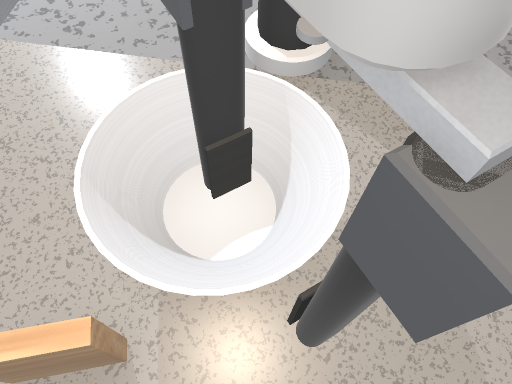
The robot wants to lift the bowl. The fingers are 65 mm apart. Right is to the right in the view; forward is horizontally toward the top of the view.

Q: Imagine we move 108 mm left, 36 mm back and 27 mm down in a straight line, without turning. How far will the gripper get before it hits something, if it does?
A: All the way
